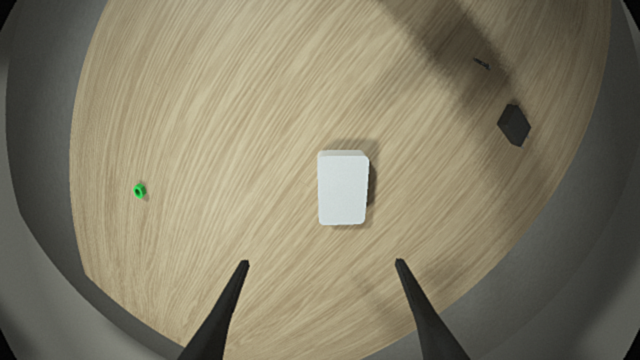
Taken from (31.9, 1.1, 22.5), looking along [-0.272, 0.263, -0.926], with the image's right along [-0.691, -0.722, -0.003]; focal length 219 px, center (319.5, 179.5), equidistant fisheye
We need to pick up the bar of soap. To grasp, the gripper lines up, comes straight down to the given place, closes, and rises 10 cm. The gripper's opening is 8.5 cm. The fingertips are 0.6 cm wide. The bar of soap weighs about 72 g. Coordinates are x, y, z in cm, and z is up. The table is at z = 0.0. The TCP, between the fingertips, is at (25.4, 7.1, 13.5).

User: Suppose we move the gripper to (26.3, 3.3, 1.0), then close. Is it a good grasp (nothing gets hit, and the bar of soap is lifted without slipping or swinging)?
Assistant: No.

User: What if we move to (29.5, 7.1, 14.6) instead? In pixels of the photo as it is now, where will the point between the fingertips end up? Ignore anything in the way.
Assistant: (260, 233)

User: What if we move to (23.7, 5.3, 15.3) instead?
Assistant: (370, 287)

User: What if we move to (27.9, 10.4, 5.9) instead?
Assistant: (275, 206)

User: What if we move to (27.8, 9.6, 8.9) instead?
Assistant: (275, 220)
